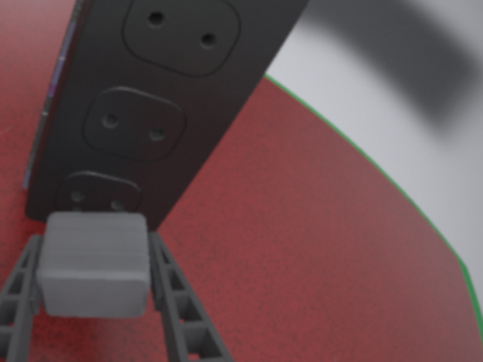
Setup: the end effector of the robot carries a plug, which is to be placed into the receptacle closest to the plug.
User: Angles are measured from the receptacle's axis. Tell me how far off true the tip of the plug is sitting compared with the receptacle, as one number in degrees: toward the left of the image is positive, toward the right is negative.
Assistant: -4°

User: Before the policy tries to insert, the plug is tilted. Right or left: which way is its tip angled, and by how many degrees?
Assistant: Right, 4 degrees

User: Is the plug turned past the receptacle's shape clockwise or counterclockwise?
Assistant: counterclockwise

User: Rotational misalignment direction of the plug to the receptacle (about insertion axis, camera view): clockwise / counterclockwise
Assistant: counterclockwise

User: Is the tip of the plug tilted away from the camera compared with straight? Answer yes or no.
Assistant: yes

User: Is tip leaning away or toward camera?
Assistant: away

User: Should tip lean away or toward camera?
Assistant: toward
